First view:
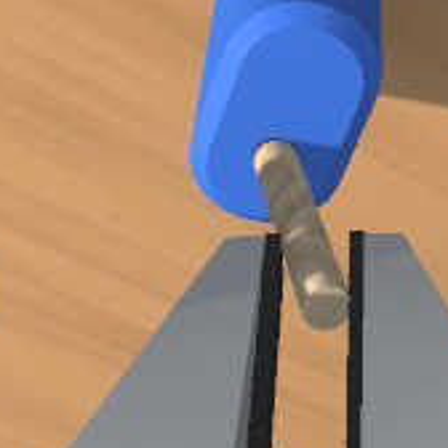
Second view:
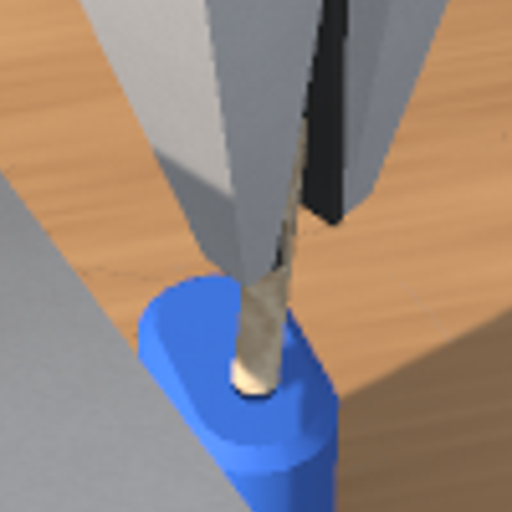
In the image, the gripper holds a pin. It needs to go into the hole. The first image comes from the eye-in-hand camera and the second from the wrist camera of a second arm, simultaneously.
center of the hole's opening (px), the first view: (276, 157)
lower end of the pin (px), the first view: (276, 160)
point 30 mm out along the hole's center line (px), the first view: (262, 322)
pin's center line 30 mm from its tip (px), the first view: (324, 302)
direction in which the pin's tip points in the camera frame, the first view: [-0.25, -0.50, 0.83]
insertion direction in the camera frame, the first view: [-0.06, -0.57, 0.82]
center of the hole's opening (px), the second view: (256, 383)
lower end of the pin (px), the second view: (255, 379)
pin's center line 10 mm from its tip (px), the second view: (264, 302)
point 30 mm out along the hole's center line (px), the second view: (253, 174)
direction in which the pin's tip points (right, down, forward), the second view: [0.01, 0.84, 0.54]
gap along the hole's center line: 0.6 mm
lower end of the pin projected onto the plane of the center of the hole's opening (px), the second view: (255, 383)
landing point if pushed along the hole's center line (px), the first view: (276, 157)
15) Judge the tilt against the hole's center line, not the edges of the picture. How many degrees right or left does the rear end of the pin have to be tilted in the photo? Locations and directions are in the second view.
5° left.
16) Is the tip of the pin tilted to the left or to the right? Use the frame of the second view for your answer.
The tip is tilted to the left.
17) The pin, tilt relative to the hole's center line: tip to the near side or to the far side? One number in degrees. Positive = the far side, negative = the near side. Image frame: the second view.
-11
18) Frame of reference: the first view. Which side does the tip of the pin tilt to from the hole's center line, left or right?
left
